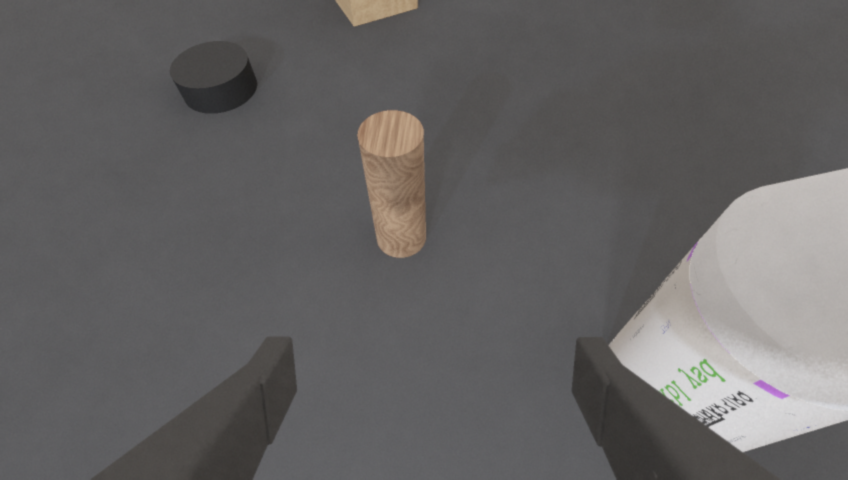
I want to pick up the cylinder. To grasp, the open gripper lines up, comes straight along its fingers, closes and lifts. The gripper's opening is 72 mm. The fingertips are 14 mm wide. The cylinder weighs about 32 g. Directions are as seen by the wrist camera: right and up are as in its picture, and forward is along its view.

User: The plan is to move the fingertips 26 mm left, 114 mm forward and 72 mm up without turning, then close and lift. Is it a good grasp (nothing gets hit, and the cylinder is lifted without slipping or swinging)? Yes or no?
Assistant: Yes

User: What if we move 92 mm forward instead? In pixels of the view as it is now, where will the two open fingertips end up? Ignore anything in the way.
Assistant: [351, 310] and [508, 310]

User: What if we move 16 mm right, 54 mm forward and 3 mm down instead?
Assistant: [377, 333] and [568, 333]

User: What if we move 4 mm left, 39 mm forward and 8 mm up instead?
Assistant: [316, 310] and [525, 310]

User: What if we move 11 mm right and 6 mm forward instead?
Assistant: [340, 358] and [605, 358]
